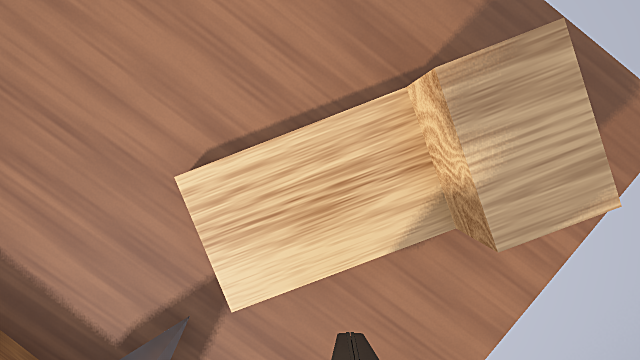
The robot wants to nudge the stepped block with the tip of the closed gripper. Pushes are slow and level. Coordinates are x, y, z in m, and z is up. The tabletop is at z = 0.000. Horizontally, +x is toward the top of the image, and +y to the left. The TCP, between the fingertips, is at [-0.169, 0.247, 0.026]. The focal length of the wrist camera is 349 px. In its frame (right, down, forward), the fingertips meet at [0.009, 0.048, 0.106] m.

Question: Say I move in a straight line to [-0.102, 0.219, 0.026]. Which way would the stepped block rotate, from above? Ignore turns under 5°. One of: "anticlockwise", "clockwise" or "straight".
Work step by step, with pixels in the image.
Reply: The push goes from [349, 338] to [448, 114].
In the image, it goes mostly up.
The center of mass is at [417, 166]. Projected to the push's height, it's at [429, 168].
The push's line passes through the center of mass.
Pushing up, through the center of mass, slides it with almost no turn.
Answer: straight
